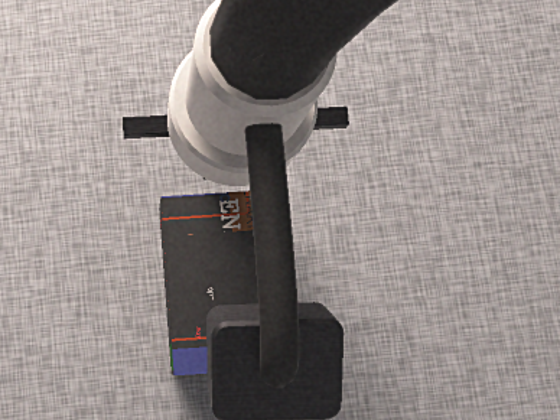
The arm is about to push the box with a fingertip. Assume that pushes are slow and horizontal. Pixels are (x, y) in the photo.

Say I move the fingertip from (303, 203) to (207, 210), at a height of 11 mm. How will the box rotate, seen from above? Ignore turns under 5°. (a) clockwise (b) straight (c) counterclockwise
c
